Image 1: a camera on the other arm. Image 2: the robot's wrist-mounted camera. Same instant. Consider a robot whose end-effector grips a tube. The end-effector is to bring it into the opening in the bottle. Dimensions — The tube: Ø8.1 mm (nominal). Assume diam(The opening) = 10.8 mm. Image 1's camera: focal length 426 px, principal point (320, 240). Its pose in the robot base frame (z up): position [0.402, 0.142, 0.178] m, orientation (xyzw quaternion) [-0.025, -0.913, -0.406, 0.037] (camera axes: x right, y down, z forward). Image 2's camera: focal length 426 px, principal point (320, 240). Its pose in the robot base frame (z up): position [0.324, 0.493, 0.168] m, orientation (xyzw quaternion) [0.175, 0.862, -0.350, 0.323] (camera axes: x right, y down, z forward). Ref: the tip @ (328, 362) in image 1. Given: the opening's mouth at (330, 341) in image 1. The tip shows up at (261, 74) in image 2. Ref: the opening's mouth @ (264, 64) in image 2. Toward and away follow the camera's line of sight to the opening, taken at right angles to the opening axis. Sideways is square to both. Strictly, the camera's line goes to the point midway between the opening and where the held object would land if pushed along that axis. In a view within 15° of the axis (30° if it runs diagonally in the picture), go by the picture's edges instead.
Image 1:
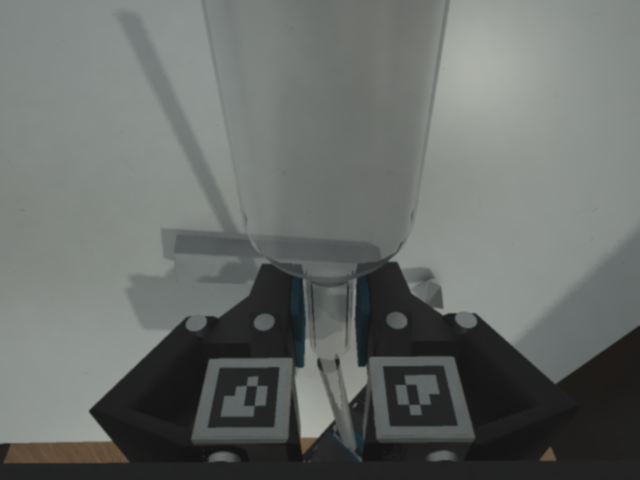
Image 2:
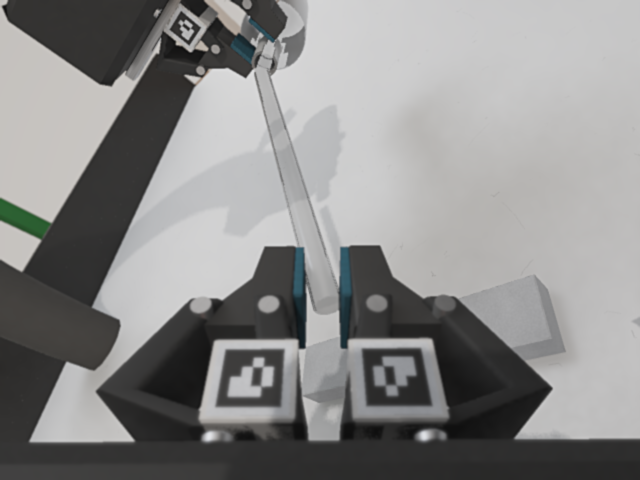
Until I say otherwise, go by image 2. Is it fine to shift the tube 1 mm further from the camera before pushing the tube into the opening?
No. That move goes the wrong way. Tilt the tube's back end 13° to the left, pivoting on its tip. Move the tube 1 mm nearer to the camera. Then guide it straight in.
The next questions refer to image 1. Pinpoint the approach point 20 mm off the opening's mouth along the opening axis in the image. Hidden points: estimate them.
(331, 374)
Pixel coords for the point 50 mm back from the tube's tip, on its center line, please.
(338, 402)
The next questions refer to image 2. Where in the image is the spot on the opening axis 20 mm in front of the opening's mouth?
(260, 77)
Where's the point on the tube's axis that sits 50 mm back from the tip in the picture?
(275, 123)
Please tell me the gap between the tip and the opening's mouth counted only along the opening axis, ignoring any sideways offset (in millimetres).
13 mm
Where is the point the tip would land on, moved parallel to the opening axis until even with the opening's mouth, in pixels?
(264, 66)
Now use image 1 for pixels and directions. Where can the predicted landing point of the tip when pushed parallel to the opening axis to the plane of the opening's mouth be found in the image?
(327, 340)
